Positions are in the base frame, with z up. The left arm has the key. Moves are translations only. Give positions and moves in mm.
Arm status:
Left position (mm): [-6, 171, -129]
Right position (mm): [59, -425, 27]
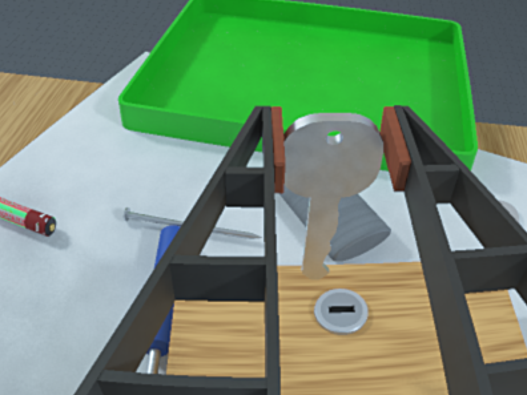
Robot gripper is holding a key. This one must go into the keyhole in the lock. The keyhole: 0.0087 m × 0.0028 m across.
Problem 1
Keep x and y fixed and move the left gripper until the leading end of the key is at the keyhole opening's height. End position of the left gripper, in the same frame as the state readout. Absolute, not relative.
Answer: [-6, 171, -154]
